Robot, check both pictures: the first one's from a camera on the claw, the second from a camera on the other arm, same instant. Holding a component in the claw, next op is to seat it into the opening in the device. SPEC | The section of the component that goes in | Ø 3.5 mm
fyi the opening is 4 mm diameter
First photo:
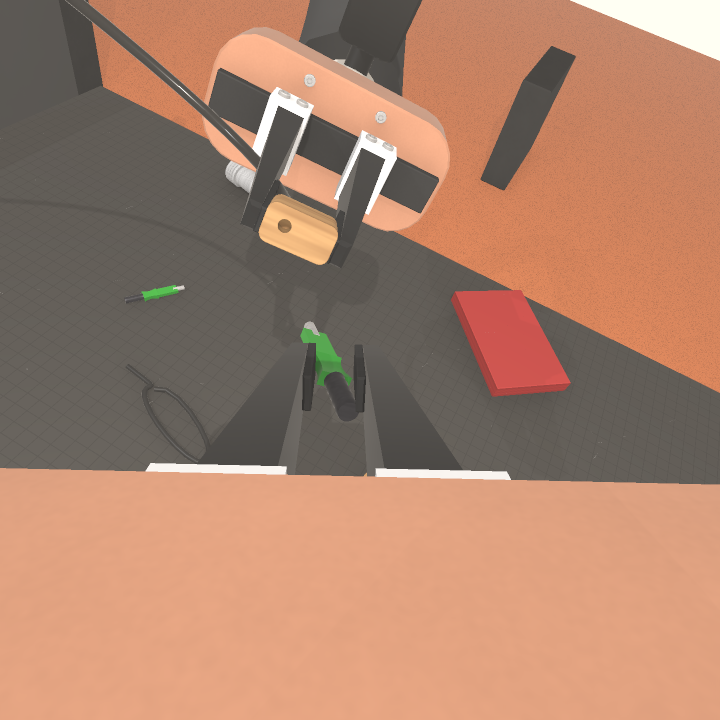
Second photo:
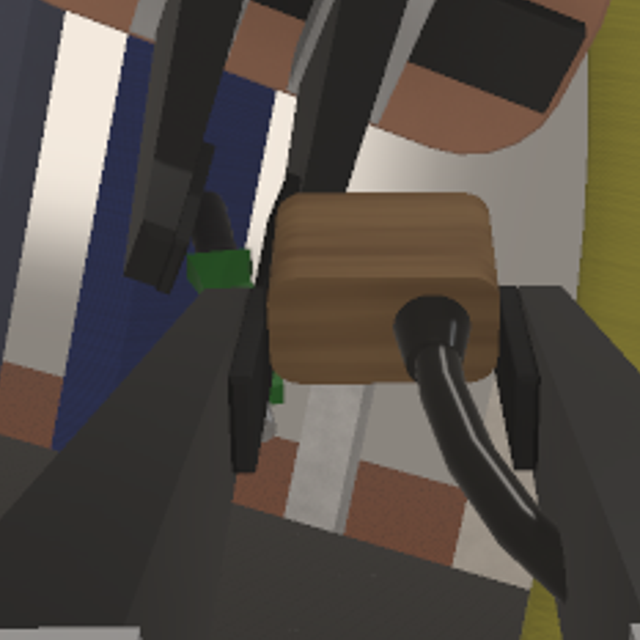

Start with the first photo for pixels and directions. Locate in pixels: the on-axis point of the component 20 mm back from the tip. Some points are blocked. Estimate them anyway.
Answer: (322,355)
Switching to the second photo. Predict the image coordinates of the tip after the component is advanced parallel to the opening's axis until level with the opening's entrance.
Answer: (261,434)
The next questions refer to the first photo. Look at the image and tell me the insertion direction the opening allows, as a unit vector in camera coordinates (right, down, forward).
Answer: [-0.06, -0.42, 0.91]
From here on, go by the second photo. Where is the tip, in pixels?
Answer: (261,431)
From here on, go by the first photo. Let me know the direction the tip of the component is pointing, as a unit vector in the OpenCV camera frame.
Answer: [-0.27, -0.46, 0.85]
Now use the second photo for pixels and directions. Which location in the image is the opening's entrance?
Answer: (427,239)
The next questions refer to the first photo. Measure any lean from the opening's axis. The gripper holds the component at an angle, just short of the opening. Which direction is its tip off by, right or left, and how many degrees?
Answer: Left, 13 degrees
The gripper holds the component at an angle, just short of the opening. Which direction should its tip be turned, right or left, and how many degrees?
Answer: Right, 13 degrees
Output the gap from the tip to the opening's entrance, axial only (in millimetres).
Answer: 0.5
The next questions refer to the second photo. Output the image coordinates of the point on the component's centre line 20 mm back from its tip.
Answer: (235,329)
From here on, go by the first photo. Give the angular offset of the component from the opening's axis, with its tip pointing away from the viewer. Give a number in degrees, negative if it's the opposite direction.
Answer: -1
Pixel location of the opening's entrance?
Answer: (284,226)
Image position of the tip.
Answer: (309,326)
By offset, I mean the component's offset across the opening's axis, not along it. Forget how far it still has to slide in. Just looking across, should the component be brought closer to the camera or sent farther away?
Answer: closer
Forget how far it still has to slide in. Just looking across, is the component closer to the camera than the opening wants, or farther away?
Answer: farther away
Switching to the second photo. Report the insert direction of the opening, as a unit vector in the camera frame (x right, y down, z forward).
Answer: [0.01, 0.58, -0.82]
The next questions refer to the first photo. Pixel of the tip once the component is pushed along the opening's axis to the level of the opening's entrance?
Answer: (309,325)
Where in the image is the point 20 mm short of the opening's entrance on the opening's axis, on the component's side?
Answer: (279,241)
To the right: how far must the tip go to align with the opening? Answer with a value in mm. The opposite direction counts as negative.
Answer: -12.4
